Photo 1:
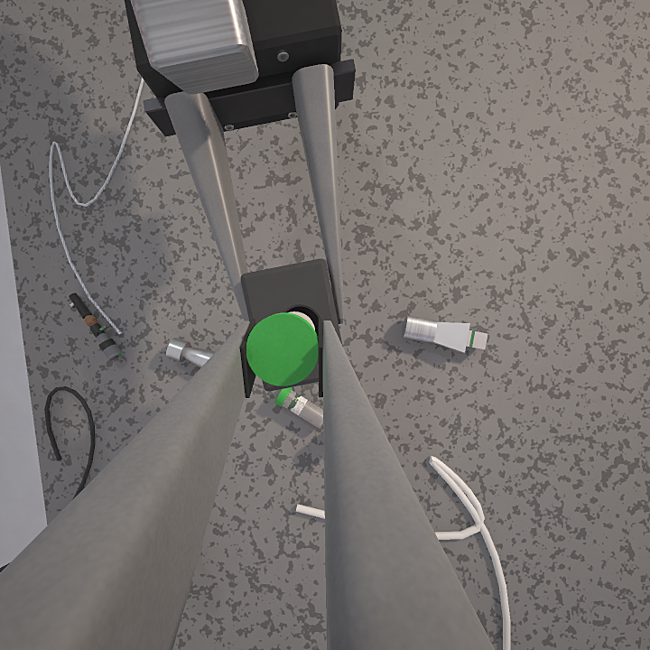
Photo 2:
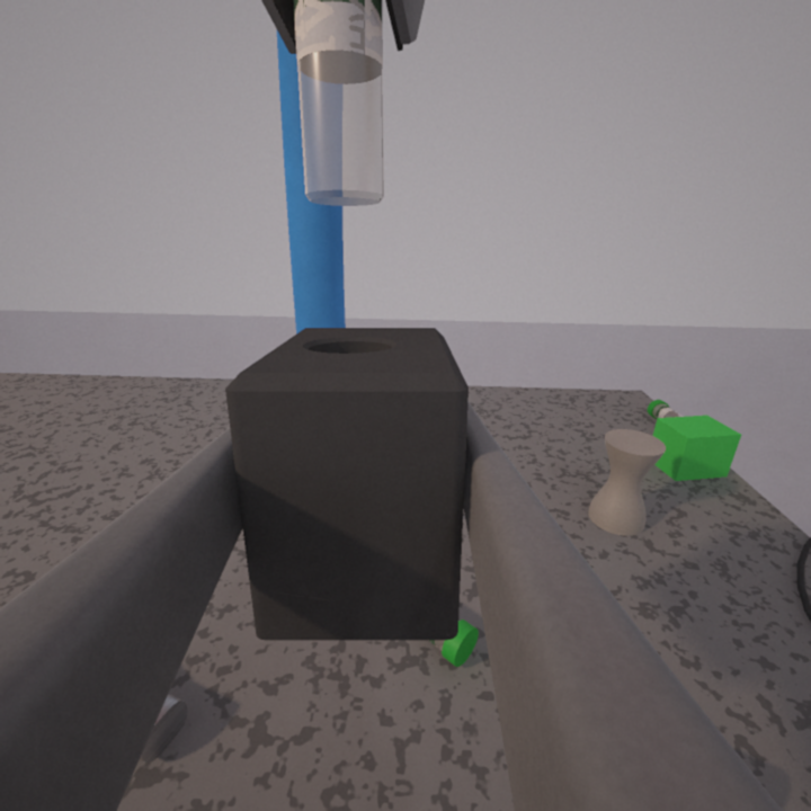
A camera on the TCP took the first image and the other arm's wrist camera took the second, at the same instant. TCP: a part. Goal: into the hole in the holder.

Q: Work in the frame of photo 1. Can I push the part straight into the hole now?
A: Yes. It's lined up and straight, so guide it straight in.
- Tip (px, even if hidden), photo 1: (294, 331)
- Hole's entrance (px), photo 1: (300, 326)
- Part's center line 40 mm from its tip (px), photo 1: (283, 349)
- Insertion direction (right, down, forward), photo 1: [-0.01, -0.08, 1.00]
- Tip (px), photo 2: (345, 201)
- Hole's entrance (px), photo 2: (350, 344)
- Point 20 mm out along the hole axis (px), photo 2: (346, 235)
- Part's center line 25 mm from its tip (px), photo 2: (339, 33)
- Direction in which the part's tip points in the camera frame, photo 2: [0.00, 0.95, 0.30]
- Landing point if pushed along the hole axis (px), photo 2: (350, 344)
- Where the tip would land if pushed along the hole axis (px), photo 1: (299, 325)
